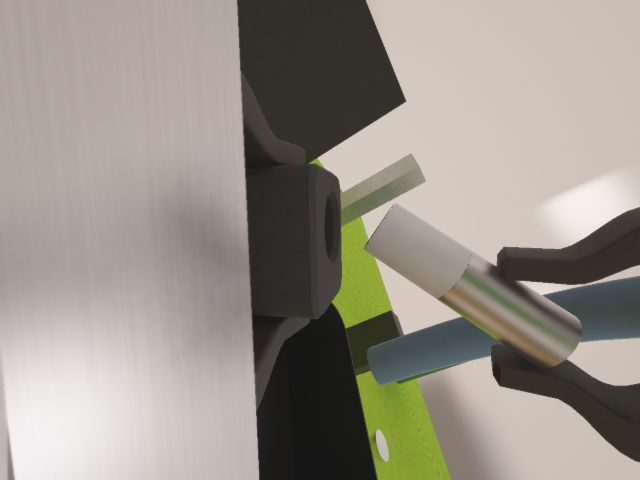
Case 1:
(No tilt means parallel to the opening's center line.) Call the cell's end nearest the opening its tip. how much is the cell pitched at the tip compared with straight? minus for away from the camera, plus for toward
+2°

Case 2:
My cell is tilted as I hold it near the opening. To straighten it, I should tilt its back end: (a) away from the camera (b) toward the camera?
b

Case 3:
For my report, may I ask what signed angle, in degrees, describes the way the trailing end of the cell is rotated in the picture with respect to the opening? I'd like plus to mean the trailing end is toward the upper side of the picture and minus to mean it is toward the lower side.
-34°

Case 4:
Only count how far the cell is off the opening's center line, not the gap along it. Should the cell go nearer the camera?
Yes

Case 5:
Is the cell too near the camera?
No
